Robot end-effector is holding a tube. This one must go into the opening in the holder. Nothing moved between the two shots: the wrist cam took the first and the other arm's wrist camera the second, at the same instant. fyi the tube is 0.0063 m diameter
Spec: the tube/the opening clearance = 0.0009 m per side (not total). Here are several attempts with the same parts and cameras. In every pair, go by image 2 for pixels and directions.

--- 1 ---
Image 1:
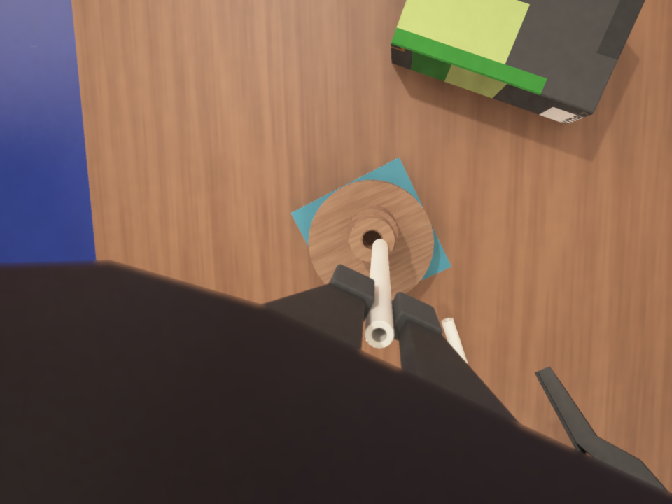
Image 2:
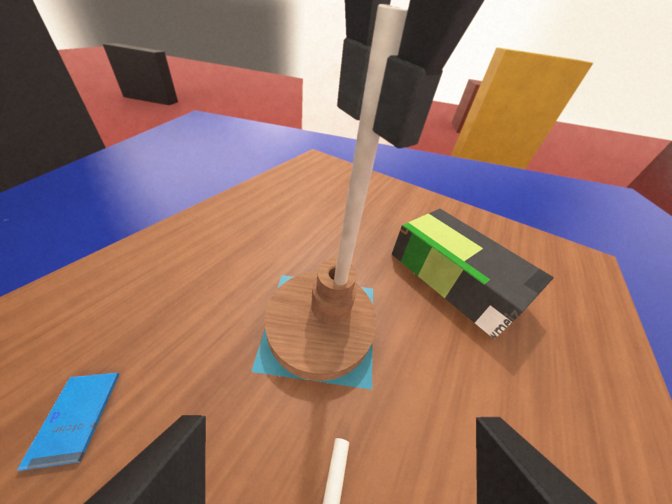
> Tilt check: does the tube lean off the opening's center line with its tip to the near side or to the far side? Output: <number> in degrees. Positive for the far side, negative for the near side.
0
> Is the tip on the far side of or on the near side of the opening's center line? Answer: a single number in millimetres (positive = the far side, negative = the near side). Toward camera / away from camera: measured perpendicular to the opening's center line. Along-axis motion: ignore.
-4
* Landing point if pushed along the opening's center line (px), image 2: (340, 280)
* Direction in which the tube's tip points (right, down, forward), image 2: [-0.10, 0.67, 0.74]

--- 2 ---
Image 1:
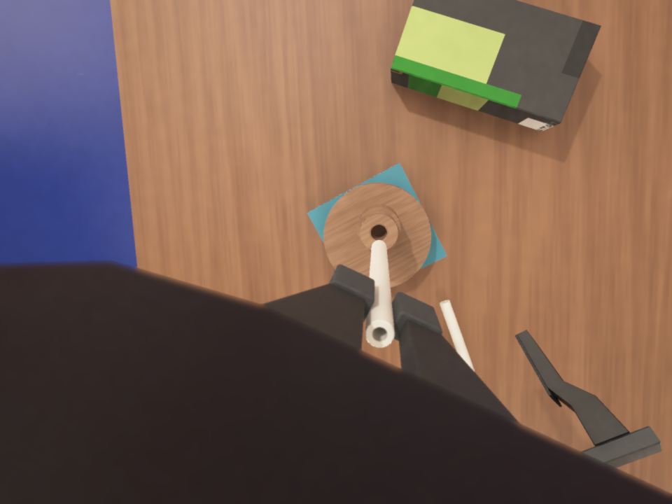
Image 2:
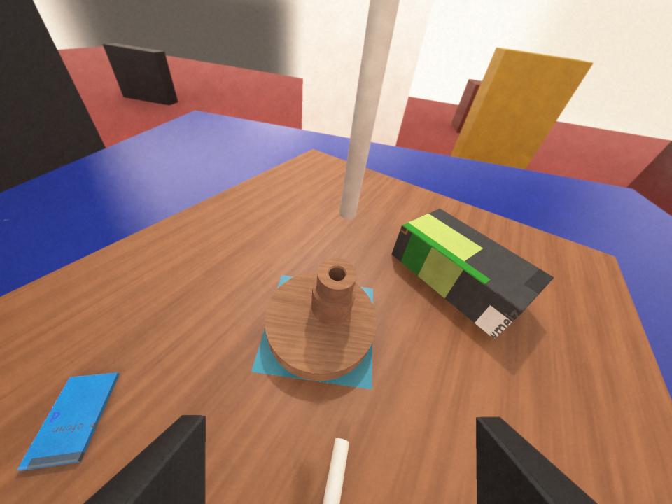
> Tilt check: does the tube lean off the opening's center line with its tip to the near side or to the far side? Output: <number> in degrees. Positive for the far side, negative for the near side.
0
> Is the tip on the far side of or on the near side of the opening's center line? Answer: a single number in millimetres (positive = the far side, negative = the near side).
0
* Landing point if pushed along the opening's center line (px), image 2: (337, 273)
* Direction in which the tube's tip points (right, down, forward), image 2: [-0.10, 0.67, 0.74]

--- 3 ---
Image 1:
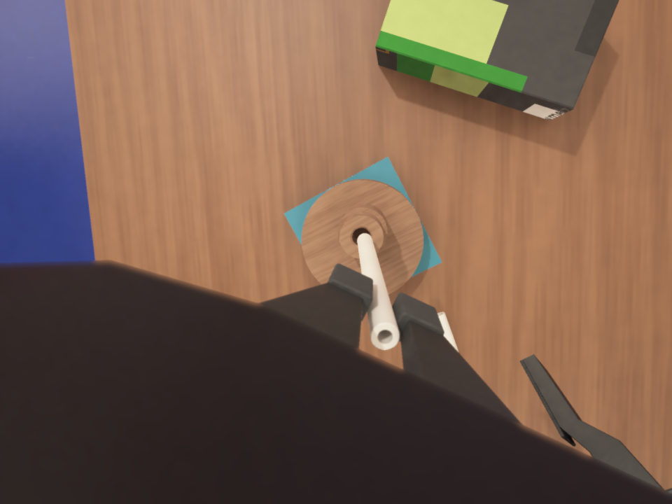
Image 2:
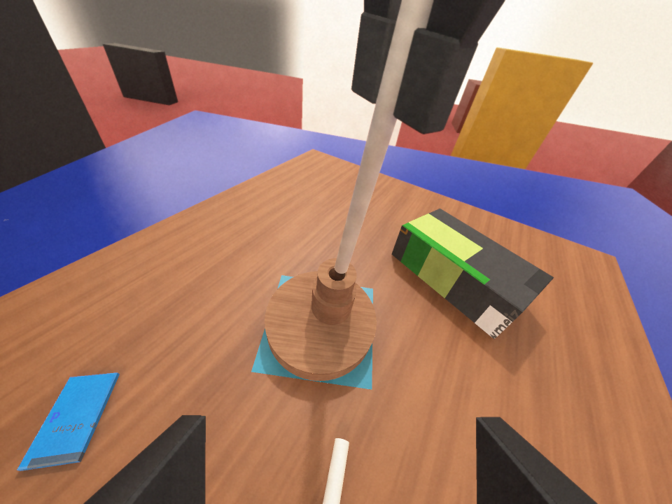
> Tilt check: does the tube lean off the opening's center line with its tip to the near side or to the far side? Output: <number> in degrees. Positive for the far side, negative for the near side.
+4
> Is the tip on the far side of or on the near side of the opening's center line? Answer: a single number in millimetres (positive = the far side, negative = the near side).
-1
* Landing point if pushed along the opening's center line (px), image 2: (339, 275)
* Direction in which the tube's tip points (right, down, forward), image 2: [-0.15, 0.61, 0.78]
